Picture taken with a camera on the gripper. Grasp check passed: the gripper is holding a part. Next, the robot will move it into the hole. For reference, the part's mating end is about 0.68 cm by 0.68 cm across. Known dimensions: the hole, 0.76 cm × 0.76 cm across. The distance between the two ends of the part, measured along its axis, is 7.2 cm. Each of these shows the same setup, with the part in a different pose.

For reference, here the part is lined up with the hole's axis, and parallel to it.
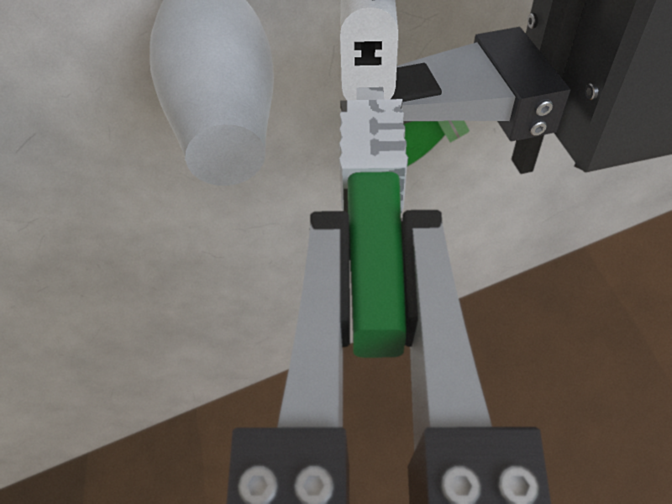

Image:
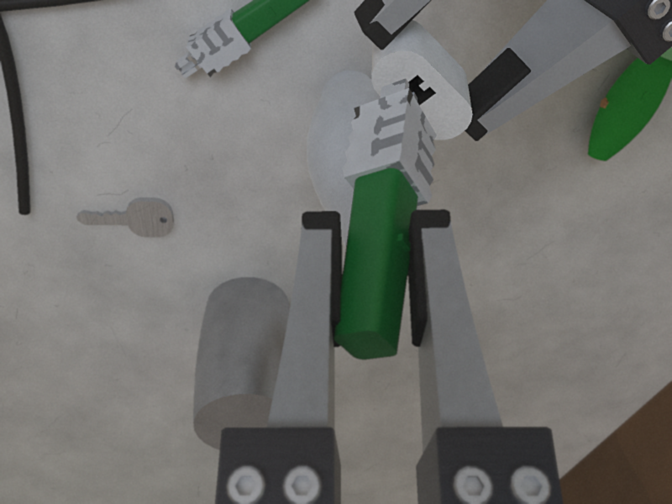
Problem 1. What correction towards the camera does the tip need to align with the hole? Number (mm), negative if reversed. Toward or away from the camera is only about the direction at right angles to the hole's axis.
-4.3
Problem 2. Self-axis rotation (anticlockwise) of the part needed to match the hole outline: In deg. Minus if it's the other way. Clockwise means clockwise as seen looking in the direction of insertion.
15
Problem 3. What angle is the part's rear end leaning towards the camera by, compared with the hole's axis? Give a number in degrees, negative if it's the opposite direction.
-4
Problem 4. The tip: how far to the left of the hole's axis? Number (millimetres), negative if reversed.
4.1
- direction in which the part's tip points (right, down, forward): [0.15, -0.81, 0.57]
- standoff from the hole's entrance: 5.4 mm

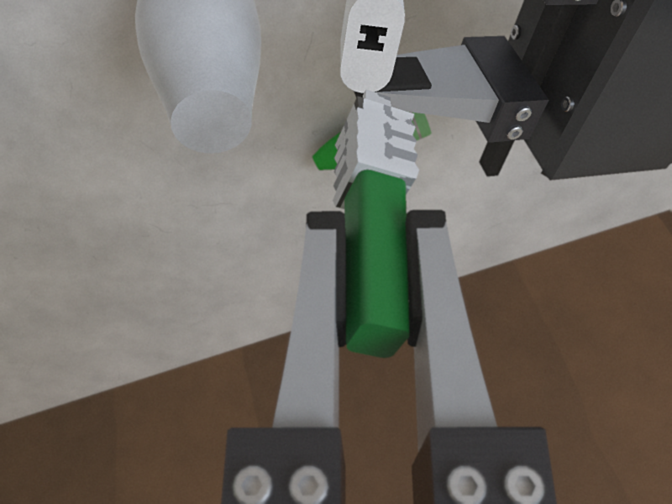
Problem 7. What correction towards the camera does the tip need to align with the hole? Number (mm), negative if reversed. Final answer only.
1.4
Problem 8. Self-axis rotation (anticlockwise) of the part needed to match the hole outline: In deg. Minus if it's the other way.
12
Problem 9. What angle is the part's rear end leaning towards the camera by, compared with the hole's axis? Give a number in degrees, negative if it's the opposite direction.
2
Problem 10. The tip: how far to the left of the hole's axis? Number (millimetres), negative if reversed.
0.5
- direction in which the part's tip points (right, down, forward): [0.03, -0.76, 0.65]
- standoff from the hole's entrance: 27.1 mm

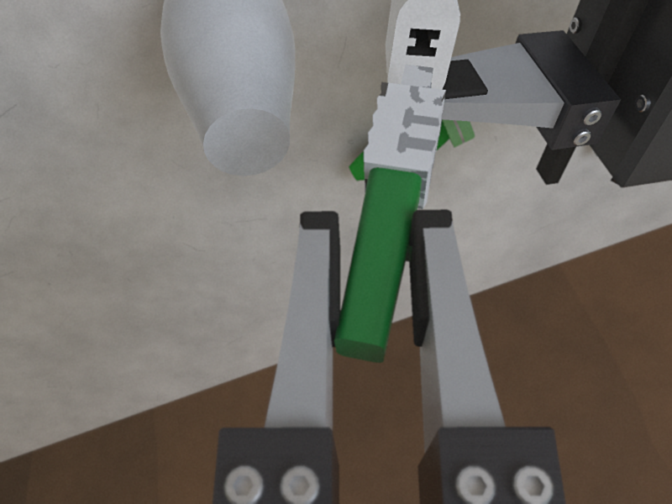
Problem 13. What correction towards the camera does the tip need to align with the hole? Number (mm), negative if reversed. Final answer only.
1.3
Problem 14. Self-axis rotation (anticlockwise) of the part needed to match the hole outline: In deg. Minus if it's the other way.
-5
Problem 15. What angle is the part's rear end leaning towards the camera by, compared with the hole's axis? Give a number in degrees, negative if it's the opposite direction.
-7
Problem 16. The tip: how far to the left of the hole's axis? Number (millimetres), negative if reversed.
2.1
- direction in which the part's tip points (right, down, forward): [0.22, -0.86, 0.46]
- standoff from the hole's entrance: 11.3 mm

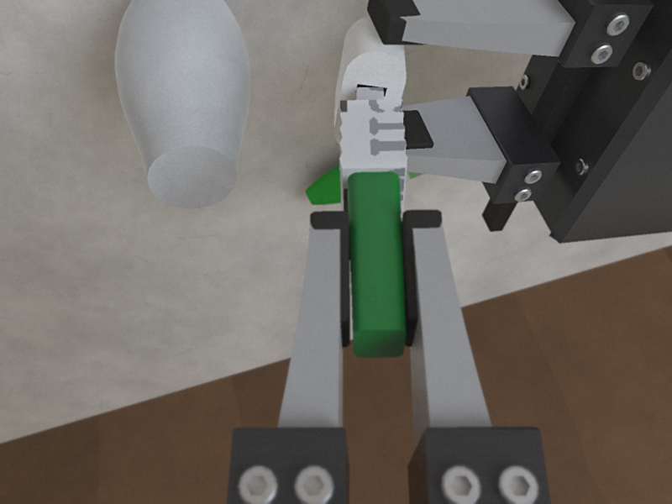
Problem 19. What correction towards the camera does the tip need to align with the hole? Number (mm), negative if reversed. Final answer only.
-0.3
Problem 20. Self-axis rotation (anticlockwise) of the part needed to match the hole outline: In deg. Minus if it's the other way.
-10
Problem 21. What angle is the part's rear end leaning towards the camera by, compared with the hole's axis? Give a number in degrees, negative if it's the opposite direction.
0
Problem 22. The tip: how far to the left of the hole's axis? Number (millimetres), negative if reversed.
-0.1
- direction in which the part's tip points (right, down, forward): [0.01, -0.79, 0.62]
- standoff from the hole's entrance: 0.2 mm

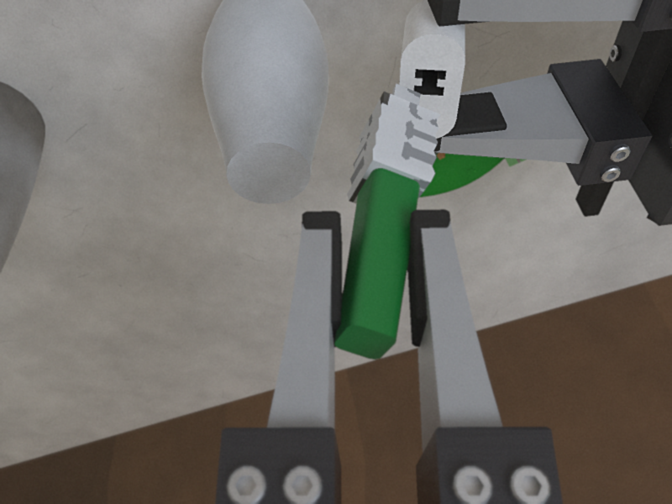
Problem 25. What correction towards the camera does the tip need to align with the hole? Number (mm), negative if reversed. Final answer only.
3.1
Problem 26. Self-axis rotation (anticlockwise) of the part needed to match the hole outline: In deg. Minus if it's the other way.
22
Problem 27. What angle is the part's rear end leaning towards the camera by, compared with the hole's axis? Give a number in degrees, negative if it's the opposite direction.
0
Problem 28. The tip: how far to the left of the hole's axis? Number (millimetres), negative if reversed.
6.4
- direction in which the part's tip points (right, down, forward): [0.16, -0.78, 0.60]
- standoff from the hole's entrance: 2.7 mm
